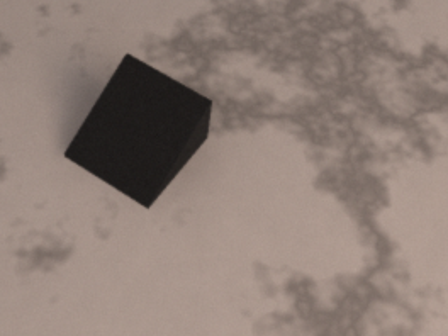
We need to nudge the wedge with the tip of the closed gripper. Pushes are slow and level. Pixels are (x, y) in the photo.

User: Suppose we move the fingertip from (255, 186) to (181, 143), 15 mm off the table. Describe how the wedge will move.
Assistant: It slides along with almost no turn.
